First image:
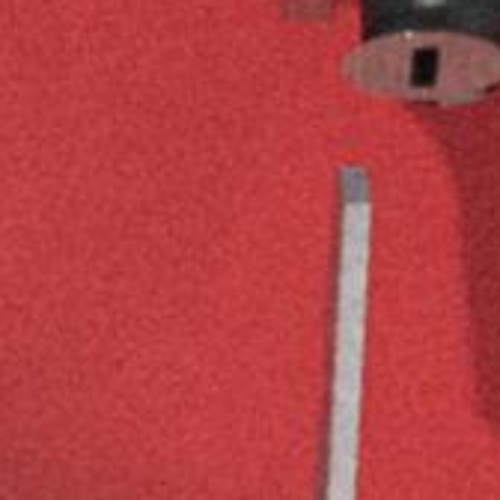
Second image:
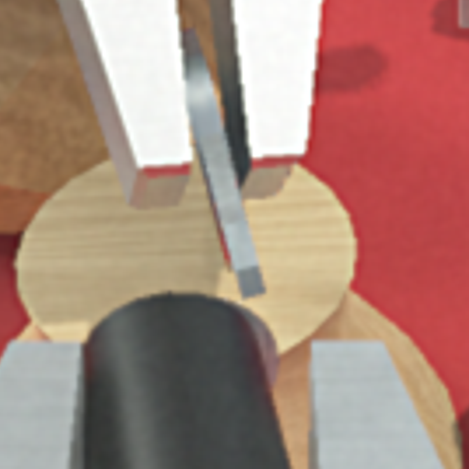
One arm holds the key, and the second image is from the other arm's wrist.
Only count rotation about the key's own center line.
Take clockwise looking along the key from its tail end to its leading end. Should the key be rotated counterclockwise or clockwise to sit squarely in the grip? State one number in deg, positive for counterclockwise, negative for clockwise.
+11
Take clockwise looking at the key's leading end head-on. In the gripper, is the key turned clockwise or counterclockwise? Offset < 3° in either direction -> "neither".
counterclockwise
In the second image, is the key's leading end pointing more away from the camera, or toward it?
toward
